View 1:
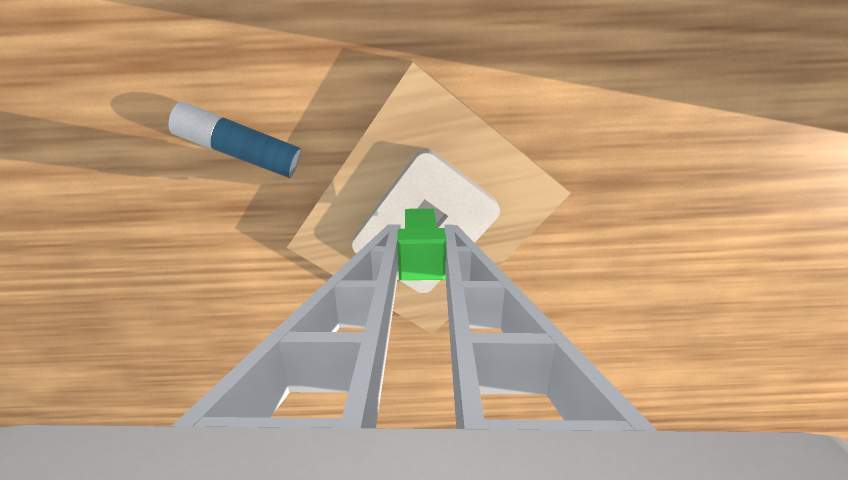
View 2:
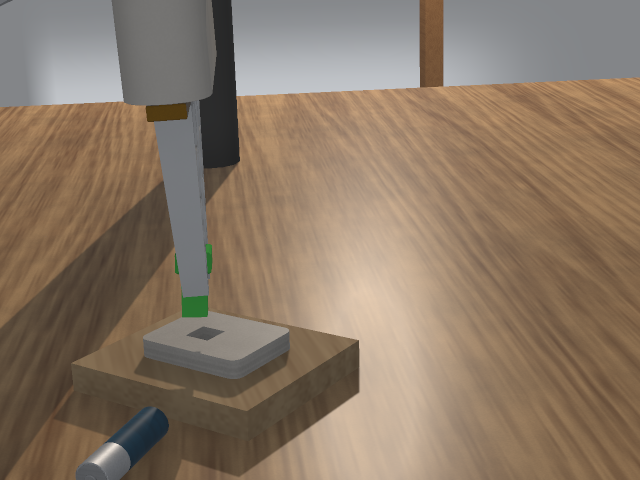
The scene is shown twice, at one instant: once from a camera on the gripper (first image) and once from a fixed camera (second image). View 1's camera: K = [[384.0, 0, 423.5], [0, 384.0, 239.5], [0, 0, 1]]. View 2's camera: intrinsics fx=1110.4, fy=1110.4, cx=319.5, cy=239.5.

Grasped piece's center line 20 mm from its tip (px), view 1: [421, 246]
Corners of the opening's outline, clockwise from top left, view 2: [185, 335], [203, 326], [225, 331], [207, 340]
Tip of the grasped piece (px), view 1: [419, 221]
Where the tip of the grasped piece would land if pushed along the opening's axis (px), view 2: [196, 336]
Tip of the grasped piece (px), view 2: [195, 313]
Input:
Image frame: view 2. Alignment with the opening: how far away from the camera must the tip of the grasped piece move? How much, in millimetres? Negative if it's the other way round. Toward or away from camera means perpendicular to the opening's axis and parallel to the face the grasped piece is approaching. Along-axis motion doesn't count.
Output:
3.1
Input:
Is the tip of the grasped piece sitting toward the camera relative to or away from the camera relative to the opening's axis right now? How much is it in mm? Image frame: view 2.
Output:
3.1 mm toward
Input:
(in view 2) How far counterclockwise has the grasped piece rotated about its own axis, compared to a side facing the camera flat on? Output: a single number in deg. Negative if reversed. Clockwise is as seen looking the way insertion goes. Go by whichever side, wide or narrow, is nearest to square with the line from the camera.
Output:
-3
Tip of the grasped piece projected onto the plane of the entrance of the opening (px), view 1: [419, 210]
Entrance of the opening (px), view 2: [205, 333]
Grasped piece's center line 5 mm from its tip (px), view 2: [195, 302]
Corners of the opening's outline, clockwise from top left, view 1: [424, 199], [448, 216], [430, 237], [406, 221]
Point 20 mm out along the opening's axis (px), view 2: [202, 292]
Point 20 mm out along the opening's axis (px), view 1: [428, 239]
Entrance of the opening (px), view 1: [427, 218]
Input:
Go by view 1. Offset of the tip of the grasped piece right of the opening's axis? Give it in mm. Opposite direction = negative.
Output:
-3.2
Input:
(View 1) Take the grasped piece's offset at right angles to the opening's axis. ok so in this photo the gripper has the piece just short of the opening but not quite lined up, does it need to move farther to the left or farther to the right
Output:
farther to the right
